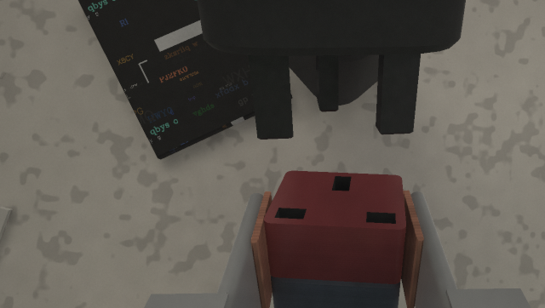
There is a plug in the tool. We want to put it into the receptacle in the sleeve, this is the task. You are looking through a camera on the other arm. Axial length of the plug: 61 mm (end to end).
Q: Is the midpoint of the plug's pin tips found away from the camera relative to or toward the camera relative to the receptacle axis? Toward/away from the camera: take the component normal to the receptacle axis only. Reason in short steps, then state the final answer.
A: Tip at (330, 117), receptacle at (339, 196)
Gap along the axis ≈ 25.2 mm
Pushed straight in, it lands at (332, 220)
Its miss has a component of 23.7 px toward the camera
Scale that way ≈ 2.05 px/mm
Offset = 23.7 / 2.05 = 11.6 mm
So: toward
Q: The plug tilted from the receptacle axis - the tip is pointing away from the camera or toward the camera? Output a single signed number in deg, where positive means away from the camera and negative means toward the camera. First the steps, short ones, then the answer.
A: Tip at (330, 117)
20 mm back along its center line: (329, 9)
If it were straight, that would be at (329, 9)
The difference has a component of 0.0 px away from the camera
At about 0.46 px/mm, that's 0.0 / 0.46 = 0.0 mm
Its back end leans asin(0.0 / 20) = 0° that way
So: 0
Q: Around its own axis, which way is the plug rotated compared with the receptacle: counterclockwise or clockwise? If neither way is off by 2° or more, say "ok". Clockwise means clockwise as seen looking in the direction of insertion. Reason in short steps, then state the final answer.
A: Across its tip, its midline runs from (260, 119) to (397, 115)
Matched to the receptacle, that would run from (263, 115) to (399, 119)
So it's rolled about 12° counterclockwise
So: counterclockwise
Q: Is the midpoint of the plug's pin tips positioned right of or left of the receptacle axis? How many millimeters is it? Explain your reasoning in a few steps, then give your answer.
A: Tip at (330, 117), receptacle at (339, 196)
Gap along the axis ≈ 25.2 mm
Pushed straight in, it lands at (332, 220)
Its miss has a component of 7.4 px left
Scale that way ≈ 3.99 px/mm
Offset = 7.4 / 3.99 = 1.9 mm
So: left, 1.9 mm
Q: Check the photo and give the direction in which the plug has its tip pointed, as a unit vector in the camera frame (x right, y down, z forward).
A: [-0.01, 0.86, 0.50]
